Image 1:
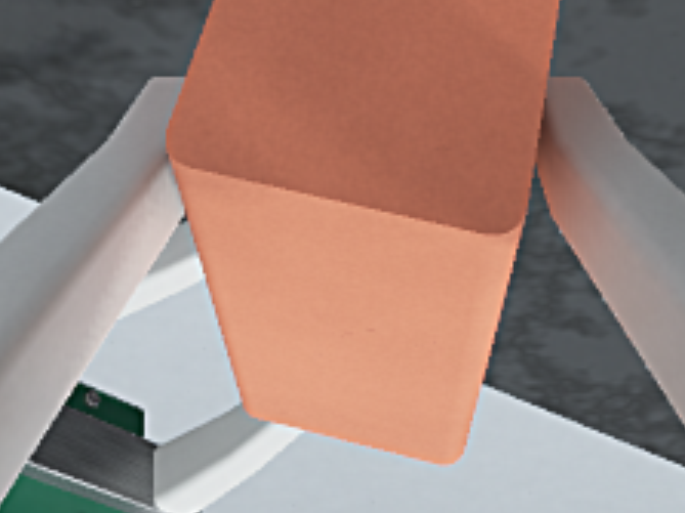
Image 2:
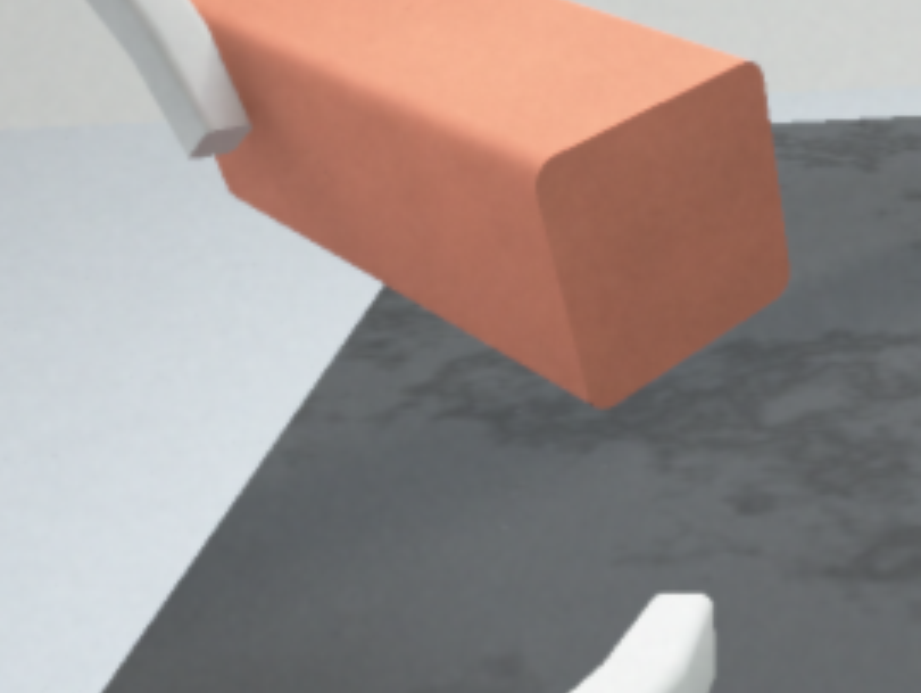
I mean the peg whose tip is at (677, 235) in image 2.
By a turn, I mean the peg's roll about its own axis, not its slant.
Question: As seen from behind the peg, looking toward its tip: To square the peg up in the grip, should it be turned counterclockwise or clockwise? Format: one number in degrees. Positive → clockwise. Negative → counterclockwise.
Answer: -13
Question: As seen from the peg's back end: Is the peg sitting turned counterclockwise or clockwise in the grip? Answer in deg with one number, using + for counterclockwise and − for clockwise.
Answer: -13
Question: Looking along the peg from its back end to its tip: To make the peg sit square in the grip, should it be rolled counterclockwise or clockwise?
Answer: Counterclockwise
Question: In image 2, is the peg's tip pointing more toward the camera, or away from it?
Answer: Toward
